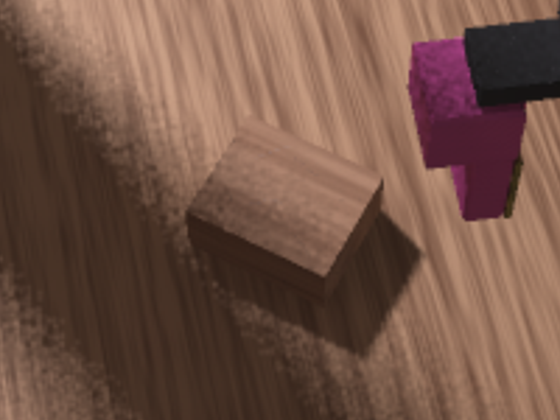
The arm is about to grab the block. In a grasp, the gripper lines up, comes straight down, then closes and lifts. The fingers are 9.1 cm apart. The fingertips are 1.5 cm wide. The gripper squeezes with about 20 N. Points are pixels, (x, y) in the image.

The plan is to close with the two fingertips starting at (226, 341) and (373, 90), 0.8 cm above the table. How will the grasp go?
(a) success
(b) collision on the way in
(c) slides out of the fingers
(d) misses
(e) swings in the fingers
a
